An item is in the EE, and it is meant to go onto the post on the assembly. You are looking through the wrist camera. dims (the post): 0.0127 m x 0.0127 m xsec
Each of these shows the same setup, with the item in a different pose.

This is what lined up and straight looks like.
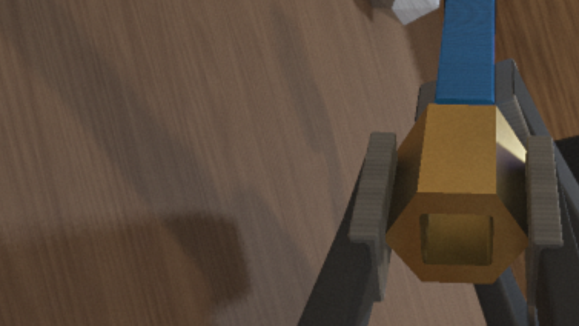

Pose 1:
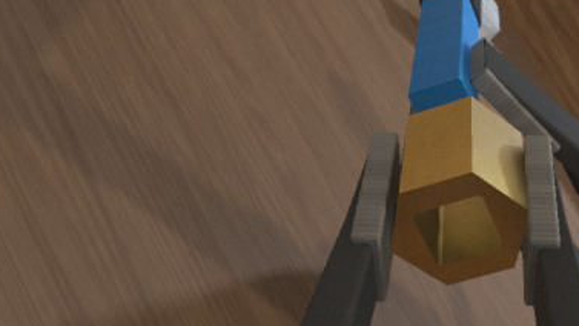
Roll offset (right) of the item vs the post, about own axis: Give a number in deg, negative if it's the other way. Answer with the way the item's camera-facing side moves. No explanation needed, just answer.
0

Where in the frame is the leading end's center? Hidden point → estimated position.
(459, 150)

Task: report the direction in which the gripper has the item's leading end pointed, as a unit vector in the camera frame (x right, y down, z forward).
[-0.01, -0.56, 0.83]

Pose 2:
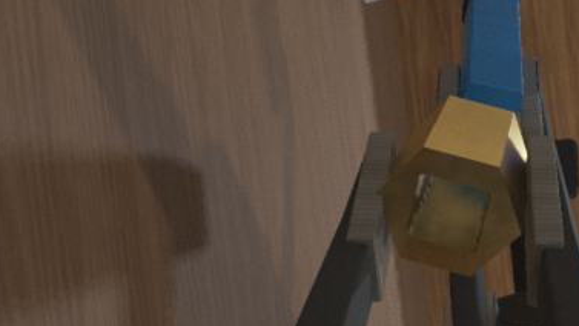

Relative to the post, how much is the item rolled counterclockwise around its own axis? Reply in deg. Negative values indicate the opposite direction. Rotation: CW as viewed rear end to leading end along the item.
1

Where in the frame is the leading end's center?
(469, 153)

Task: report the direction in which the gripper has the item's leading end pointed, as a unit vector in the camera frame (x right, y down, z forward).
[0.15, -0.41, 0.90]

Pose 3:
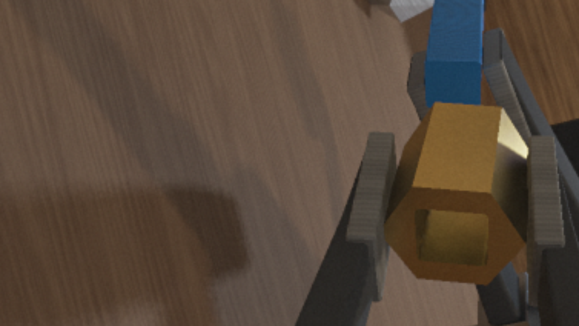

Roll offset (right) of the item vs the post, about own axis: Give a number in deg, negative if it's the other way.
0

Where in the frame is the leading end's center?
(467, 149)

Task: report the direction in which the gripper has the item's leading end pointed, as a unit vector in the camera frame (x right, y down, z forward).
[0.11, -0.61, 0.78]

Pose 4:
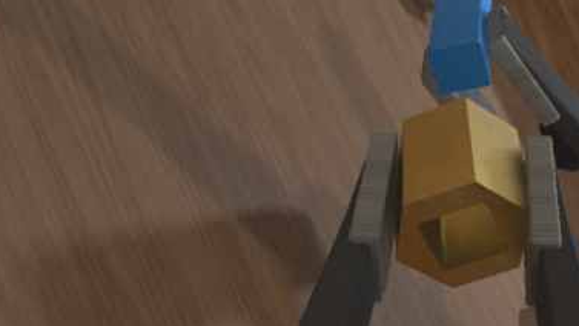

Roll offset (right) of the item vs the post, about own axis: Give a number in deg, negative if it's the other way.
-8

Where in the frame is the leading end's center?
(455, 149)

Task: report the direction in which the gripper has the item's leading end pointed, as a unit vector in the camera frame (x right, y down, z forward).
[-0.07, -0.61, 0.79]

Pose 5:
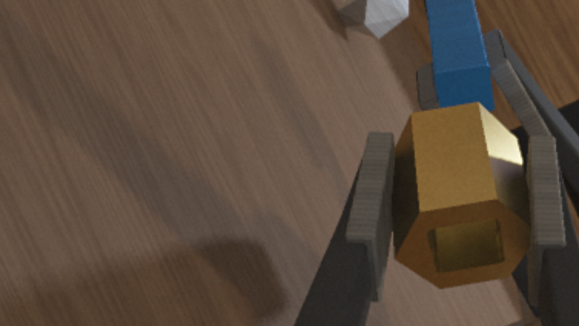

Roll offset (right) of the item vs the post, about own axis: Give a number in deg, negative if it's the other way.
0

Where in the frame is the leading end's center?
(452, 148)

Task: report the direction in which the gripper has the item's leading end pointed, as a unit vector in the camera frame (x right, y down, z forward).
[-0.12, -0.69, 0.71]

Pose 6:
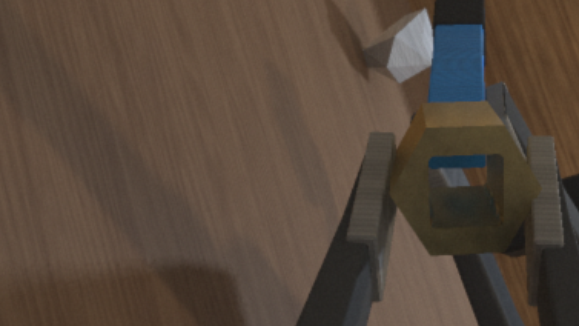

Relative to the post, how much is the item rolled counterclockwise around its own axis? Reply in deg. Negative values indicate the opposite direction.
-2

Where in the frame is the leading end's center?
(455, 156)

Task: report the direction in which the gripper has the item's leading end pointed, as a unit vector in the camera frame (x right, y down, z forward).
[-0.10, -0.23, 0.97]

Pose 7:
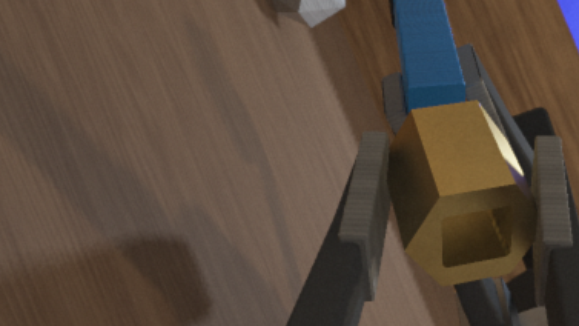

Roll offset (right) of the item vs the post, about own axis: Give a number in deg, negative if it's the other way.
0

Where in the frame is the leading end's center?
(444, 149)

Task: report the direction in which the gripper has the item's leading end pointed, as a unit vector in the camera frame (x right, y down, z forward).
[-0.25, -0.62, 0.75]
